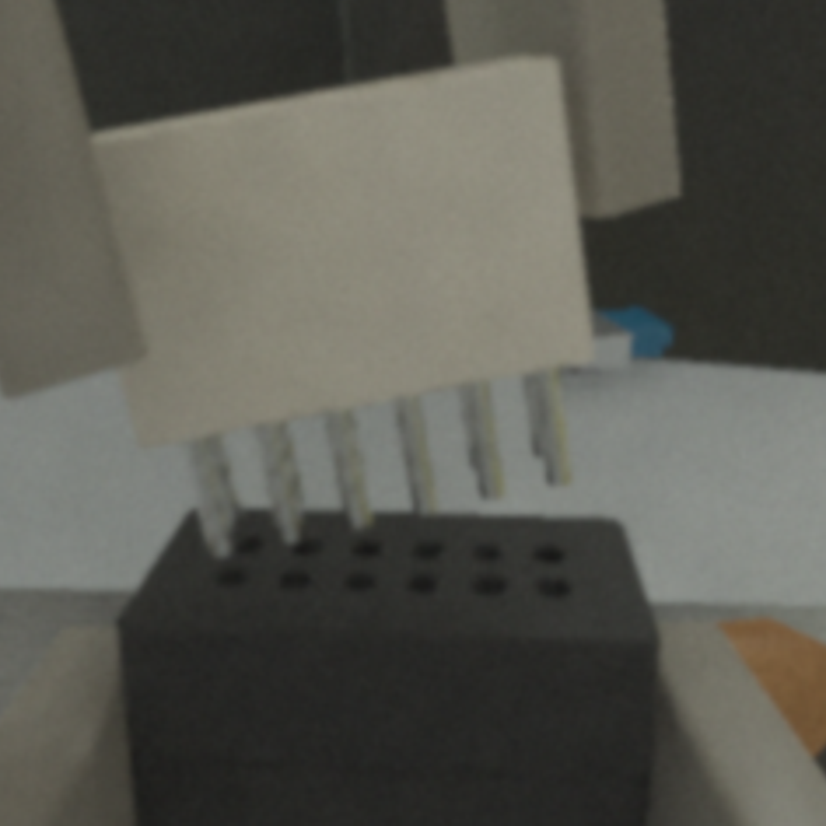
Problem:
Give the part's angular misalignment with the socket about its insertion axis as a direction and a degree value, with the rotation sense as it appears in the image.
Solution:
anticlockwise 9 deg
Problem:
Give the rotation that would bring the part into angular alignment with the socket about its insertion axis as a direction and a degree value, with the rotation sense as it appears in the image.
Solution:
clockwise 9 deg
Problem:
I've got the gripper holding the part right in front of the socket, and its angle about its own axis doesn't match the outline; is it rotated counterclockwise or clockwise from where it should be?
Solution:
It's rotated 9° counterclockwise from where it should be.
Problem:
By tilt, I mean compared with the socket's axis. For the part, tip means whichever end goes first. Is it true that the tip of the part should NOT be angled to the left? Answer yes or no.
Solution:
no
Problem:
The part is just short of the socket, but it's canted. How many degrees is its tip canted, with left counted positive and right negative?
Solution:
-10°
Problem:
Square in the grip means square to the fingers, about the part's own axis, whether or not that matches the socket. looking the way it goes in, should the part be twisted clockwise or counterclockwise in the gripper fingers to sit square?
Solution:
counterclockwise
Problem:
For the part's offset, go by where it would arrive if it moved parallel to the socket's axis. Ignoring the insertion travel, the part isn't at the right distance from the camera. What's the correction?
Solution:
Move it farther from the camera.
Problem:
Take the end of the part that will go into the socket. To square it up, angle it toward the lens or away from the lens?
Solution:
Toward the lens
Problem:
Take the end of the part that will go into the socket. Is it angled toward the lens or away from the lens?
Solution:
Away from the lens
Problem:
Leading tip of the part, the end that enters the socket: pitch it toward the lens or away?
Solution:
Toward the lens
